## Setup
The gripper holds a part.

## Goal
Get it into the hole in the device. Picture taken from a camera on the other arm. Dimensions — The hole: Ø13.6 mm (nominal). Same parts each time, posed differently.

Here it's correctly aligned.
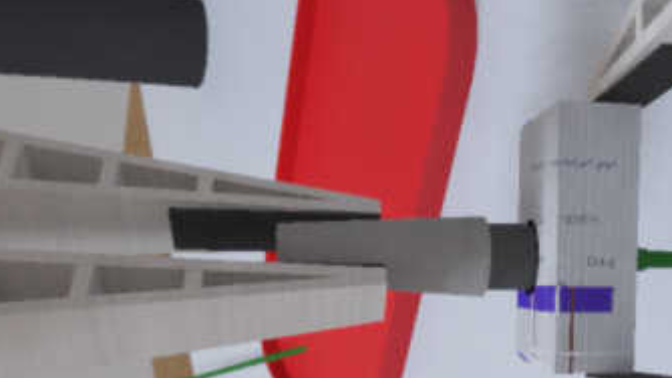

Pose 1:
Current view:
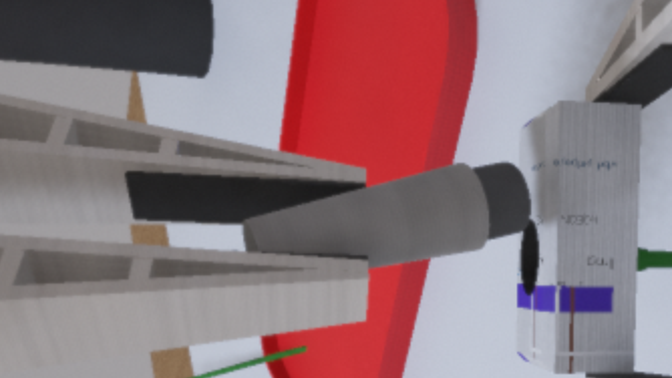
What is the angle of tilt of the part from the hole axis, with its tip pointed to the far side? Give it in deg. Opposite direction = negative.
14.5

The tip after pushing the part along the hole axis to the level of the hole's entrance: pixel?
[545, 198]

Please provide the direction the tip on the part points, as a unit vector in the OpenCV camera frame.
[0.88, -0.25, 0.41]

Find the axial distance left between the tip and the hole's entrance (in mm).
5.4

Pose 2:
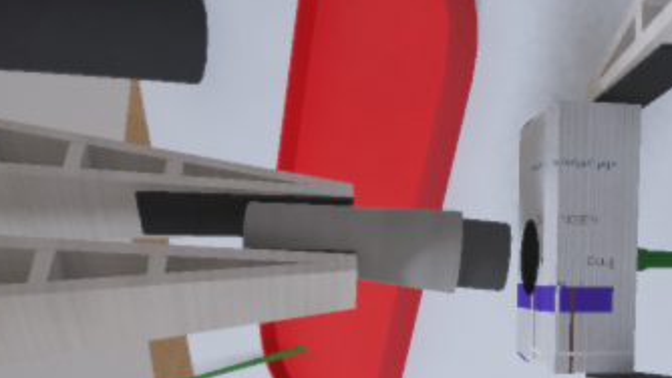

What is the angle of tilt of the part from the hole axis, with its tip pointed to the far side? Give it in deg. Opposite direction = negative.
-5.0

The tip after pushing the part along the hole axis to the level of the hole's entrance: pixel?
[534, 257]

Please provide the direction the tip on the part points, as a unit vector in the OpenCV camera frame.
[0.99, 0.08, 0.13]

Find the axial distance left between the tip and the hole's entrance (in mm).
5.2

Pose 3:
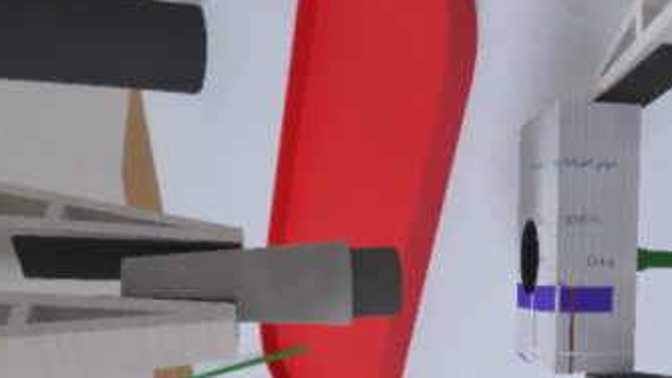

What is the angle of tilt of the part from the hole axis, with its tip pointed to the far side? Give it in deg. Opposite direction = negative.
2.8

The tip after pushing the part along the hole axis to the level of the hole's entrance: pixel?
[530, 282]

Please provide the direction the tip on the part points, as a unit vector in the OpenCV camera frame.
[0.97, -0.05, 0.25]

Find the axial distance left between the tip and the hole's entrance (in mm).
23.6

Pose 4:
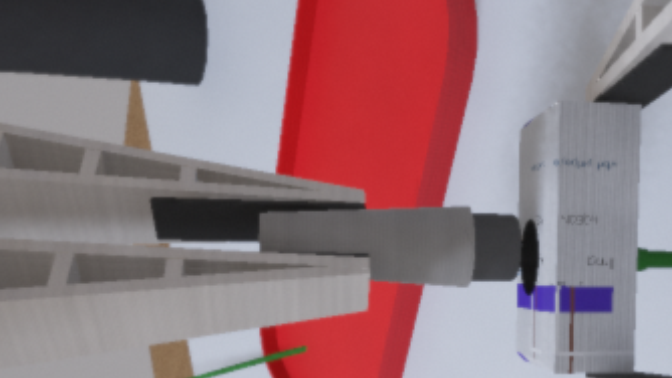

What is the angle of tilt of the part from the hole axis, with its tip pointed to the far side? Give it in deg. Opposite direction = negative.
0.0

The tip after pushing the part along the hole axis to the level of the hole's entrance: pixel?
[529, 248]

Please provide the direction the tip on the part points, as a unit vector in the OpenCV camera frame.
[0.98, 0.00, 0.21]

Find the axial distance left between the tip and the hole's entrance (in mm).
2.9

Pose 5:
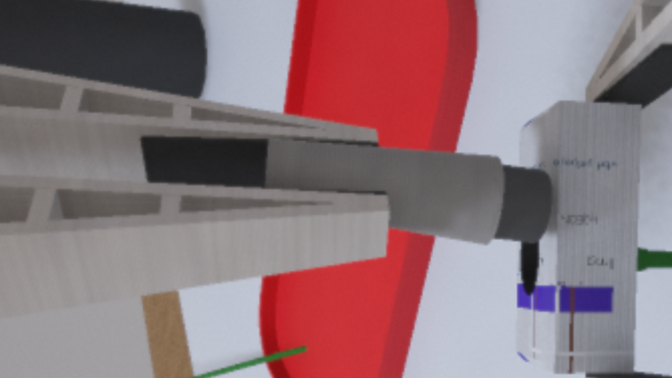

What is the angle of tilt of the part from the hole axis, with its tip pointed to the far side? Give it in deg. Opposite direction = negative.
3.0

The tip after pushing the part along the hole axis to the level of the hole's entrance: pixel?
[549, 207]

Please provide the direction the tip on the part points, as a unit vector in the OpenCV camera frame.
[0.96, 0.08, 0.27]

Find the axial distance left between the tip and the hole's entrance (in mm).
1.5

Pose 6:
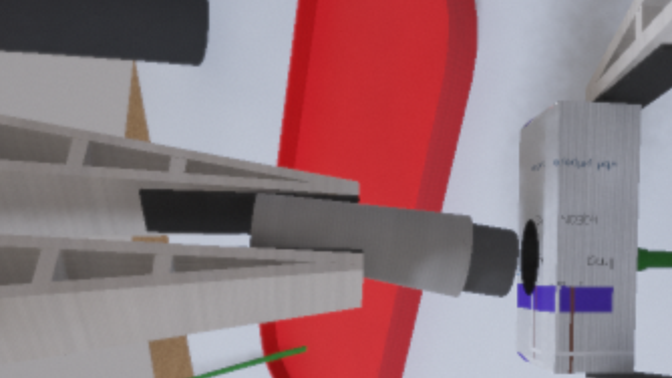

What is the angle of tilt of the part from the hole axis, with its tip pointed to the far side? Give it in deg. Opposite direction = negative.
0.8

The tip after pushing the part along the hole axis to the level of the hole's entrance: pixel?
[533, 264]

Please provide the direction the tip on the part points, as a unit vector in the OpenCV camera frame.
[0.96, 0.13, 0.23]

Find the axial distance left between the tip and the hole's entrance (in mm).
4.3

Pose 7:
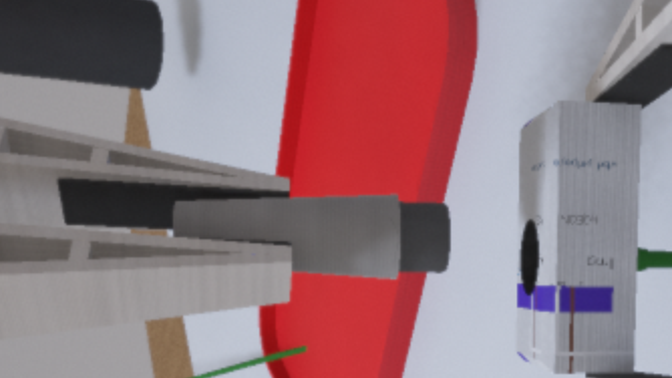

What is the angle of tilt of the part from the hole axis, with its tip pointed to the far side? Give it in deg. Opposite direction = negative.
0.2

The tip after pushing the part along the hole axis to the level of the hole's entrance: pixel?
[533, 240]

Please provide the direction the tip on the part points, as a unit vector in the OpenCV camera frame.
[0.98, 0.00, 0.21]

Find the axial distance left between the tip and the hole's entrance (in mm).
15.6
